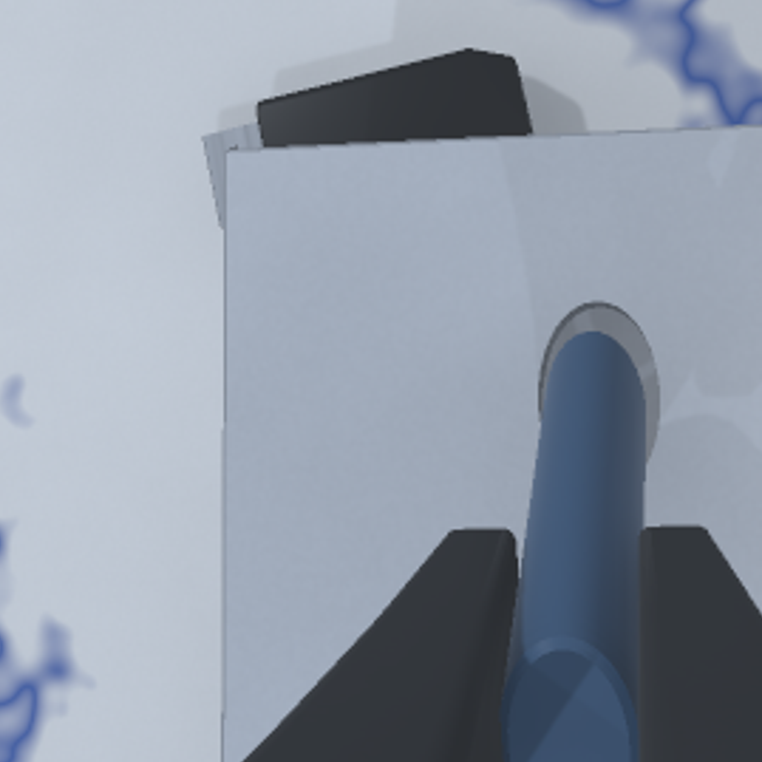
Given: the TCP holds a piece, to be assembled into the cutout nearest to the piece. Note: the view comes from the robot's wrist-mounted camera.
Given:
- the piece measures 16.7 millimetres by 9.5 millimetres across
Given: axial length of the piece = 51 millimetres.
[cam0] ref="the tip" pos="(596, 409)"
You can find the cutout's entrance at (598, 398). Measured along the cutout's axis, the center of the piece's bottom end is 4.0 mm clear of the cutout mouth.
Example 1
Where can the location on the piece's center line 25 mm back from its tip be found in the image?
(584, 545)
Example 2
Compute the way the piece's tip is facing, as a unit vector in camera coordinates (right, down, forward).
[0.11, -0.36, 0.93]
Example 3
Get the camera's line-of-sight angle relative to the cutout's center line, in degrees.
5
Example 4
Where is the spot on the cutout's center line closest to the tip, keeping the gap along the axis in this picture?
(596, 396)
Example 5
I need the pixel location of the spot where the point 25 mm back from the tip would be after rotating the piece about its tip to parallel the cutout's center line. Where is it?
(575, 389)
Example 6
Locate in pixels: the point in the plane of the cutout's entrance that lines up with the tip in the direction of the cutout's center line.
(598, 411)
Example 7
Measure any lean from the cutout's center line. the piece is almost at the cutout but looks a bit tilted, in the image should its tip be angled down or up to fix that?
its tip should be angled down.
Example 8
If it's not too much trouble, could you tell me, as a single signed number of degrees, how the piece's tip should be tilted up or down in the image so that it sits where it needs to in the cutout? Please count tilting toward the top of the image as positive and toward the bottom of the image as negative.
-30°
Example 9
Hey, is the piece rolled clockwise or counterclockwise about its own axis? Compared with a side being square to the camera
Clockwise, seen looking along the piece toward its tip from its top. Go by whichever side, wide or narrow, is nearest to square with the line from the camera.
Counterclockwise
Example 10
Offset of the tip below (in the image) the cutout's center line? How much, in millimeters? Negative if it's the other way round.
+1.2
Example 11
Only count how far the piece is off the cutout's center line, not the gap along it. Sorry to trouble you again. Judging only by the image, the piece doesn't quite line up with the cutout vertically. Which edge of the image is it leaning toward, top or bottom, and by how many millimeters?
Bottom, 1.2 mm
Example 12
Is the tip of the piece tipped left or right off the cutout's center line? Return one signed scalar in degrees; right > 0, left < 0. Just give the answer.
-1
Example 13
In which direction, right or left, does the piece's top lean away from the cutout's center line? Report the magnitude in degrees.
1° right
